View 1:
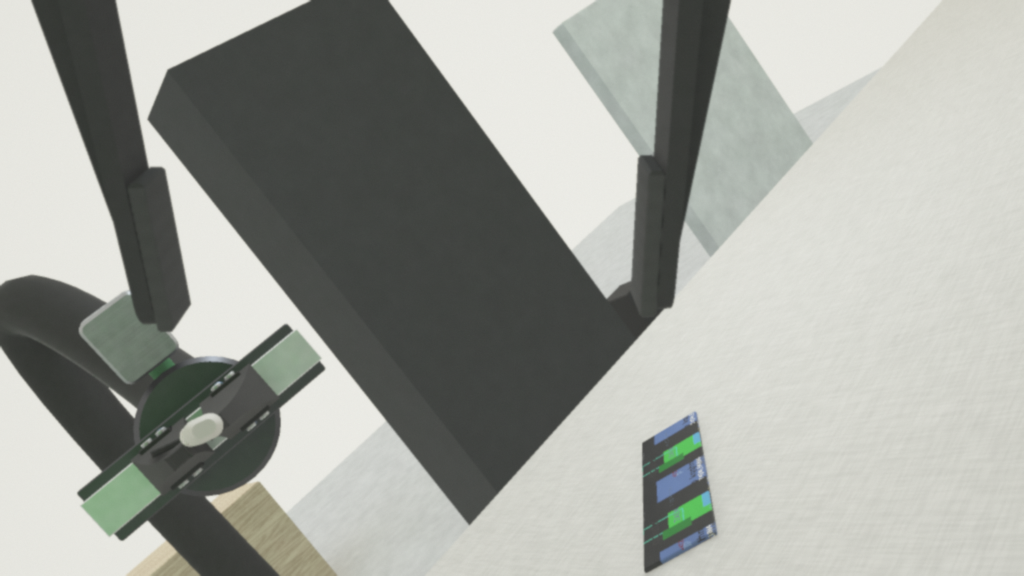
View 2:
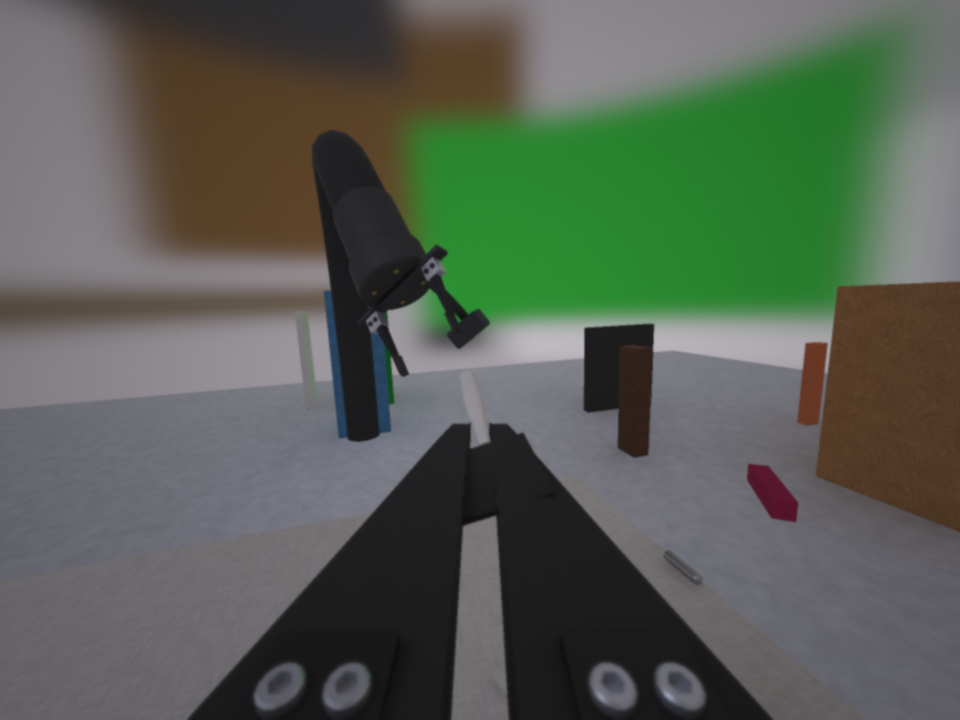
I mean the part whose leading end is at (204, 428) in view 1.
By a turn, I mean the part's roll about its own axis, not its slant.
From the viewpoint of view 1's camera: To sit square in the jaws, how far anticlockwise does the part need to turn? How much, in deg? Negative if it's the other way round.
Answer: +16

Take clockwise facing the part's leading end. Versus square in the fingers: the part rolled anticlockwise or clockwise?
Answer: clockwise
